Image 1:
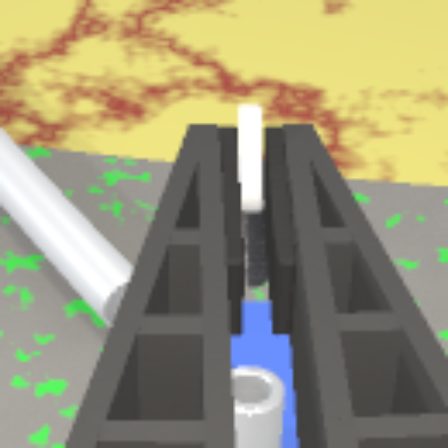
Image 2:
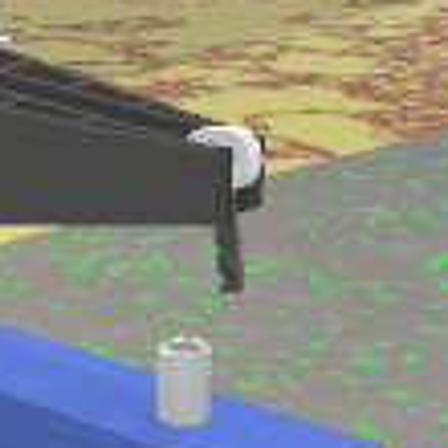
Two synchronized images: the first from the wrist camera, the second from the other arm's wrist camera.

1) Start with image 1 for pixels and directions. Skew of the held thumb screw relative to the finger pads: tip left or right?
right
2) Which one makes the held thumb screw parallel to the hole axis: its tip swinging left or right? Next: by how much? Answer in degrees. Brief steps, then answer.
Tip at (253, 275)
20 mm back along its center line: (251, 153)
If it were straight, that would be at (259, 132)
The difference has a component of 7.1 px left
At about 9.42 px/mm, that's 7.1 / 9.42 = 0.8 mm
Its upper end leans asin(0.8 / 20) = 2° that way, so its tip points right
Final answer: left, 2 deg
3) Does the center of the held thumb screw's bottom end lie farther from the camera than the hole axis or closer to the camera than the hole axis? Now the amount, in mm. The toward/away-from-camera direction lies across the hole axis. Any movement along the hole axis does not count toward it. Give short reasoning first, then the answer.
Image 1: tip at (253, 275), hole at (249, 387)
Image 2: tip at (231, 290), hole at (185, 344)
Let g be the gap along the axis, d the offset away from image 1's camera, and s the offset to the right in image 1
s ≈ -0.1 mm
In image 1 it looks 13.1 mm out along the axis: 0.72 g + 0.7 d = 13.1
In image 2 it looks 8.0 mm out along the axis: 0.94 g - 0.21 d - 0.28 s = 8.0
Solving: g = 10.3 mm, d = 8.1 mm
Final answer: farther, 8.1 mm
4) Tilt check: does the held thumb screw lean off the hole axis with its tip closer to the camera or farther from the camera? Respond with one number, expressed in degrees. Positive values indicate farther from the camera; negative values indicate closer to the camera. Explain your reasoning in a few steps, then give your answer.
Tip at (253, 275)
20 mm back along its center line: (251, 153)
If it were straight, that would be at (259, 132)
The difference has a component of 18.5 px closer to the camera
At about 5.23 px/mm, that's 18.5 / 5.23 = 3.5 mm
Its upper end leans asin(3.5 / 20) = 10° that way, so its tip points farther from the camera
Final answer: 10
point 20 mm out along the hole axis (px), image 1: (255, 254)
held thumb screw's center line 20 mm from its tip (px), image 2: (220, 152)
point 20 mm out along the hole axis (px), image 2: (189, 216)
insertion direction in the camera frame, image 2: [-0.01, 0.92, 0.39]
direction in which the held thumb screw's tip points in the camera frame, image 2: [0.10, 0.96, 0.25]
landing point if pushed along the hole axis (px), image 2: (228, 357)
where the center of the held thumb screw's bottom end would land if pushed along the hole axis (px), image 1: (250, 341)
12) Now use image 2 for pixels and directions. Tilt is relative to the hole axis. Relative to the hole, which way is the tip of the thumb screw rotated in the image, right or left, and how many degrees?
Right, 7 degrees
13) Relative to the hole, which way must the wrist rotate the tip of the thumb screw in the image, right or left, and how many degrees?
Left, 7 degrees
